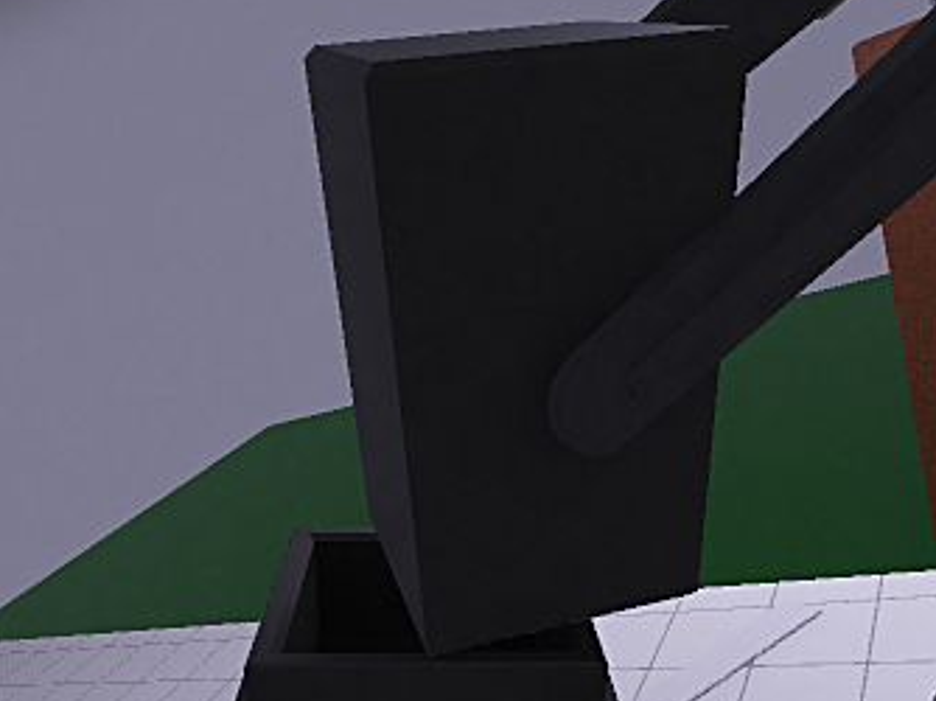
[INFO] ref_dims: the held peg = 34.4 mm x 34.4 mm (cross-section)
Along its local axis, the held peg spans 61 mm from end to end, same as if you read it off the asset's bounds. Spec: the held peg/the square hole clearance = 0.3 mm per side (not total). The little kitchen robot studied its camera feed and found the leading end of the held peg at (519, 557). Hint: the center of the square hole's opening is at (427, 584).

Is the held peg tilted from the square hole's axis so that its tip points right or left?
Right
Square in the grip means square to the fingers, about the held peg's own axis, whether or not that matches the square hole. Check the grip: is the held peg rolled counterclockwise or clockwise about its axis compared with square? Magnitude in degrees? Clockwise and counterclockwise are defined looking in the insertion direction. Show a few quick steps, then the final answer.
Across its tip, its midline runs from (404, 582) to (628, 533)
Square in the fingers, that would run from (415, 599) to (612, 520)
So it's rolled about 15° clockwise
=> Clockwise, 15°
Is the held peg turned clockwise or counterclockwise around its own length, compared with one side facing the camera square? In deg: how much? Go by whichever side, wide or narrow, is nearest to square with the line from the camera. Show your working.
Across its tip, its midline runs from (404, 582) to (628, 533)
Square to the camera, that would run from (401, 562) to (638, 553)
So it's rolled about 18° counterclockwise
=> Counterclockwise, 18°
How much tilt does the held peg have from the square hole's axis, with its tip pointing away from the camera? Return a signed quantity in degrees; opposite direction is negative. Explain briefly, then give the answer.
If it were straight, the held peg would be seen about 66° from end-on
It's seen about 57° from end-on
Its tail end leans 66 - 57 = 9° closer to the camera, so its tip points farther from the camera
=> 9
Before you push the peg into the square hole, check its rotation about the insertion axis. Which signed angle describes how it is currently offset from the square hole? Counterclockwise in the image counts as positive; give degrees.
+14°
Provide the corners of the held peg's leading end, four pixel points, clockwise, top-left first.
(379, 524), (583, 483), (684, 596), (435, 655)
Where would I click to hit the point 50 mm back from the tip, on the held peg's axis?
(504, 158)
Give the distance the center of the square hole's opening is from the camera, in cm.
12.3 cm
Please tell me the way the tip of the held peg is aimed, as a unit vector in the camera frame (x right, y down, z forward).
[0.07, 0.84, 0.54]
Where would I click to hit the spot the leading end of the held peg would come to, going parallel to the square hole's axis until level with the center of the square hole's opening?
(518, 585)
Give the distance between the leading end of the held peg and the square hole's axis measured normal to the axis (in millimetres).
12.4 mm
